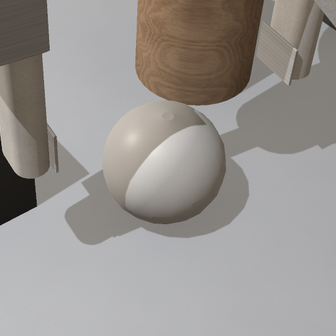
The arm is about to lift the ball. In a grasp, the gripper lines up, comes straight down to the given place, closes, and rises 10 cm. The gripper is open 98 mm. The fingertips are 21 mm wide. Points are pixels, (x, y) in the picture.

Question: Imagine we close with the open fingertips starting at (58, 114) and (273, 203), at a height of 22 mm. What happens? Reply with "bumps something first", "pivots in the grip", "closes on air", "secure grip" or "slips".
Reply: secure grip
